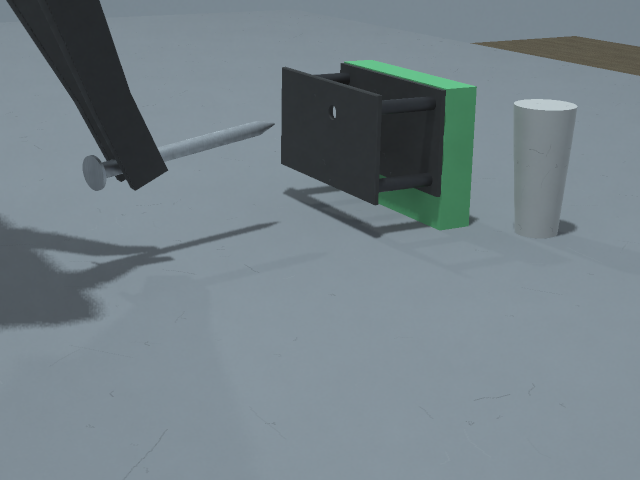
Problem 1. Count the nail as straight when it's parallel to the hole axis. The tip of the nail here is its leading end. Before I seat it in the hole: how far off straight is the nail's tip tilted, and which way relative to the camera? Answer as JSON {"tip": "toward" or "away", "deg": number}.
{"tip": "away", "deg": 14}
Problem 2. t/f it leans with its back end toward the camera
true
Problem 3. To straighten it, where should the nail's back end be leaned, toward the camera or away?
It should be leaned away from the camera.
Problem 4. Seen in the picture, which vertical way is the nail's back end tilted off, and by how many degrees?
Down, 8°
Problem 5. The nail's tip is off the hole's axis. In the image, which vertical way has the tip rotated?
Up
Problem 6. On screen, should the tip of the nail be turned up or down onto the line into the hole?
down
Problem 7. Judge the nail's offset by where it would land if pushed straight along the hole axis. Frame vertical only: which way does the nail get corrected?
Toward the top
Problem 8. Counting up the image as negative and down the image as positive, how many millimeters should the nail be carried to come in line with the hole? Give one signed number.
-2 mm
